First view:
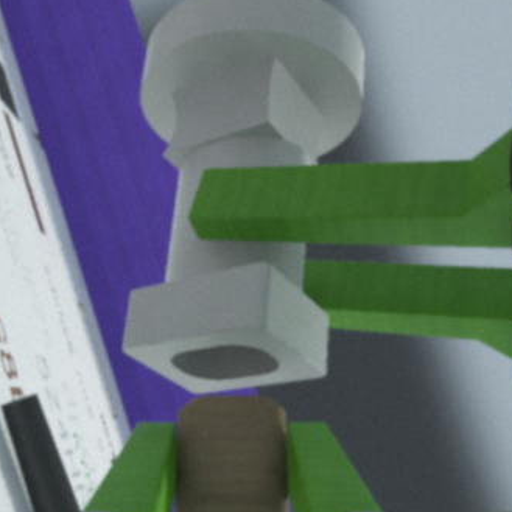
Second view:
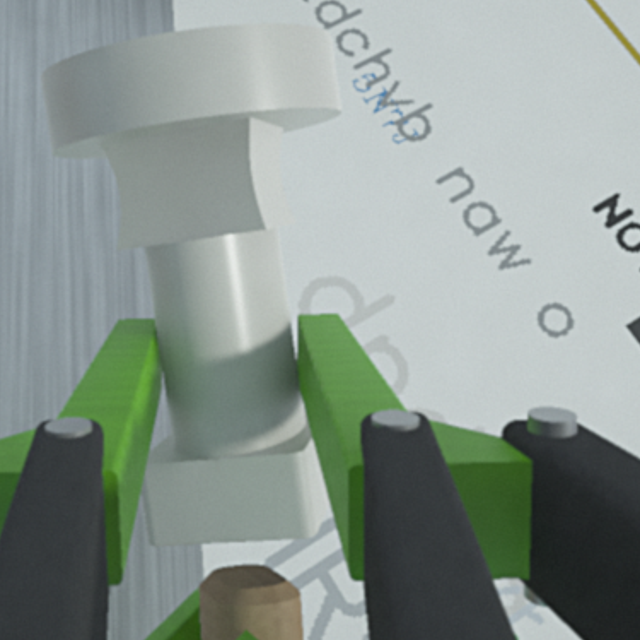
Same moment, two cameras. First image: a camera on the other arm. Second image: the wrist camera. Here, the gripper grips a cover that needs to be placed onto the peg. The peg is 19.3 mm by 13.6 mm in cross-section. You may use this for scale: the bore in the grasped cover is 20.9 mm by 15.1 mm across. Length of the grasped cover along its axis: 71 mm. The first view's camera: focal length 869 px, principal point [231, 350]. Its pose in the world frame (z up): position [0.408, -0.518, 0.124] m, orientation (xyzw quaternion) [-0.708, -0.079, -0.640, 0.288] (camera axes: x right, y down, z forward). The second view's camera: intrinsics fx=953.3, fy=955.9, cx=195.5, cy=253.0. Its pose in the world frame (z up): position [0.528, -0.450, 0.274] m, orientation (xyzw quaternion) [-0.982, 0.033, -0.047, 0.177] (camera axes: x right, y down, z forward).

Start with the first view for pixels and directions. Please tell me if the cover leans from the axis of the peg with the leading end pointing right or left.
Left

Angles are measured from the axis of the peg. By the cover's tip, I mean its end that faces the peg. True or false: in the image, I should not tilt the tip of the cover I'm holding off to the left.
True

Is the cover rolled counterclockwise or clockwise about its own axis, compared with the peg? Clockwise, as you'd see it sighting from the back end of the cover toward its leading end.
Clockwise

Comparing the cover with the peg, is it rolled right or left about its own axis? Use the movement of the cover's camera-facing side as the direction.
Left

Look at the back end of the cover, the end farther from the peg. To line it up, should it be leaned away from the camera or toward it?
Away

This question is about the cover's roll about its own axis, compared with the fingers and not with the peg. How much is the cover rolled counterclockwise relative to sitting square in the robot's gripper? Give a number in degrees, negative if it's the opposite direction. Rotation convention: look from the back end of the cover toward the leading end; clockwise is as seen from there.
-14
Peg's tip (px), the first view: [231, 406]
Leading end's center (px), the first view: [224, 363]
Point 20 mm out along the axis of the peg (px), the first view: [231, 313]
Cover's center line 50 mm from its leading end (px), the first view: [246, 143]
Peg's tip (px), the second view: [247, 575]
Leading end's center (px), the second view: [251, 508]
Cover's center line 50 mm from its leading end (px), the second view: [206, 195]
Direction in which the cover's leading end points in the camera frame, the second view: [0.14, 0.99, 0.03]
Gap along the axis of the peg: 9.9 mm
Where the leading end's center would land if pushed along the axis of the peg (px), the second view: [255, 572]
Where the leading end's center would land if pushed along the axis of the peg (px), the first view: [224, 410]
